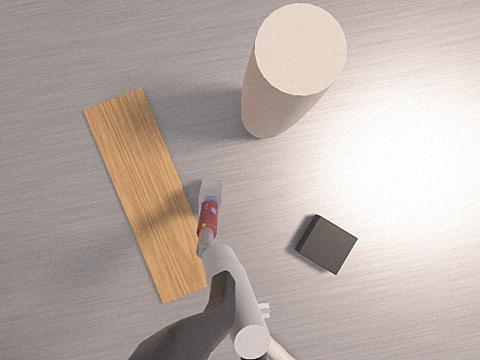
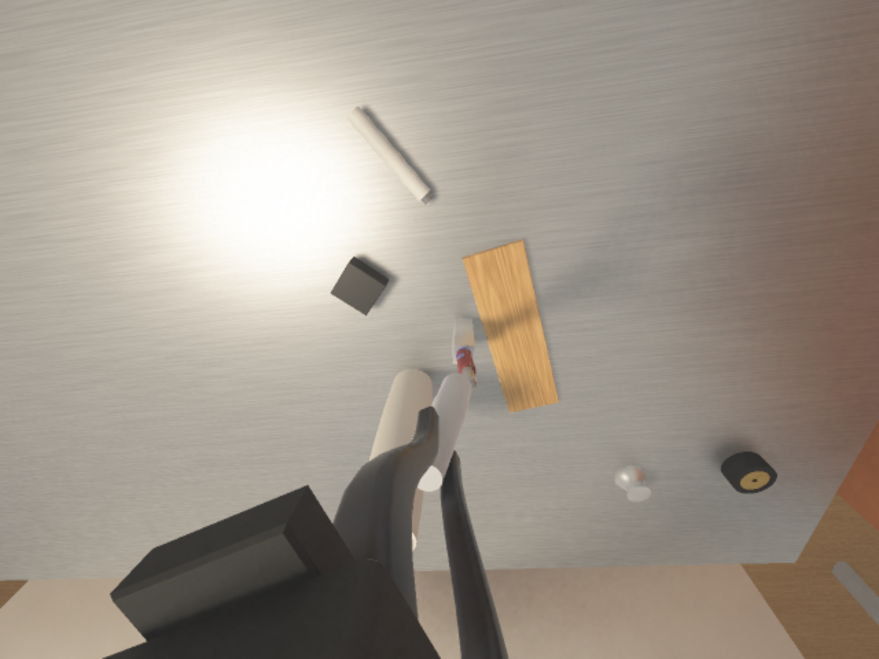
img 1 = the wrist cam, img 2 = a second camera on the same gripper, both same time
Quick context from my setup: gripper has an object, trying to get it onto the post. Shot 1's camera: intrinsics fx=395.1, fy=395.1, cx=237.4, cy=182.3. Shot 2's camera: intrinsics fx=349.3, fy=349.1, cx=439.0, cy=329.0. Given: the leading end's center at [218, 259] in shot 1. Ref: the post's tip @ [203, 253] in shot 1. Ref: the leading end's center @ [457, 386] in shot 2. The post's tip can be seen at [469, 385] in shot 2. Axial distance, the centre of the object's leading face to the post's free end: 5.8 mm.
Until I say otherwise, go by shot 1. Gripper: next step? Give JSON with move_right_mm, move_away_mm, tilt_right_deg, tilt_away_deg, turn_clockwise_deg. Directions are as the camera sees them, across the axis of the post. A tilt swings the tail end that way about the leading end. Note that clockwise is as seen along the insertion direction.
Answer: {"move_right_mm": -7.3, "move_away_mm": 0.2, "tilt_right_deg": -9, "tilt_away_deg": 8, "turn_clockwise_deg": 0}
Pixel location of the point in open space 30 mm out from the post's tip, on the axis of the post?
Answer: [199, 286]
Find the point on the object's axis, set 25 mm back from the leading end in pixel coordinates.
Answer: [227, 280]
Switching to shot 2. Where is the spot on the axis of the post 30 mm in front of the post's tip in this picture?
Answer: [474, 406]
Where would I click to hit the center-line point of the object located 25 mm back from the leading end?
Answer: [449, 410]
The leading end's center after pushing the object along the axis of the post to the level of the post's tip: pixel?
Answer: [456, 383]
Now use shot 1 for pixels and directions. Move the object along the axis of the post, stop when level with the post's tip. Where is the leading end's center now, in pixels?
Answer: [218, 253]
